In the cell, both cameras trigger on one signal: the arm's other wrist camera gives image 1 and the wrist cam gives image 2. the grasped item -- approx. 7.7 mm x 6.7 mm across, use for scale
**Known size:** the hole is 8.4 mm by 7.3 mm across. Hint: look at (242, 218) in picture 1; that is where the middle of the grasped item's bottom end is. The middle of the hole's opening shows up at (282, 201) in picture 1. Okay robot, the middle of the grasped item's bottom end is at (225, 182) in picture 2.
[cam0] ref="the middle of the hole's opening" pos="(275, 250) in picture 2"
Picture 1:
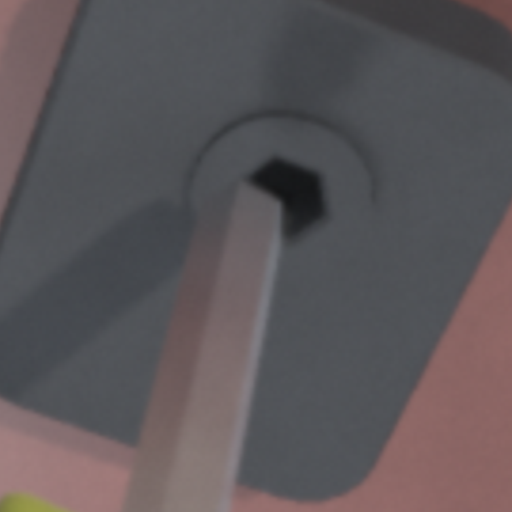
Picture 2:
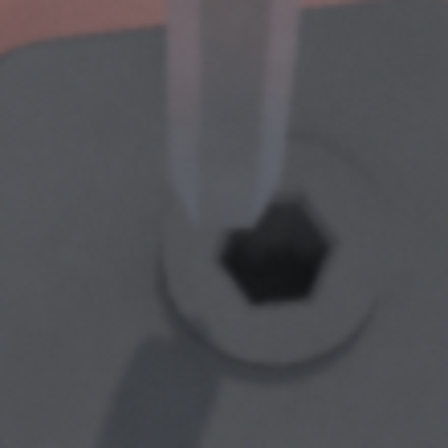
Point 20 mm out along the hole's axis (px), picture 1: (271, 315)
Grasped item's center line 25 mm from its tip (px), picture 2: (231, 34)
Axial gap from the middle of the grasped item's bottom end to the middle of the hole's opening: 9.6 mm
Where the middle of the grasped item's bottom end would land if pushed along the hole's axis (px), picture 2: (217, 229)
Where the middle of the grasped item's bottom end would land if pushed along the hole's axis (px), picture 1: (248, 166)

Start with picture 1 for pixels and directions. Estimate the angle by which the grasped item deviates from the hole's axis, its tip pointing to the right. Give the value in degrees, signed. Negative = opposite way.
3

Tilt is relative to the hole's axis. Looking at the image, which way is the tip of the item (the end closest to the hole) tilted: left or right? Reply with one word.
right

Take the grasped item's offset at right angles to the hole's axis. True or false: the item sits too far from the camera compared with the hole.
False

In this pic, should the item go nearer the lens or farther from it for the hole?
Farther

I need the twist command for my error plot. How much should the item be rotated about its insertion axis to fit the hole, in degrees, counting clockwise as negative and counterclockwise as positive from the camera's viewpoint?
7°
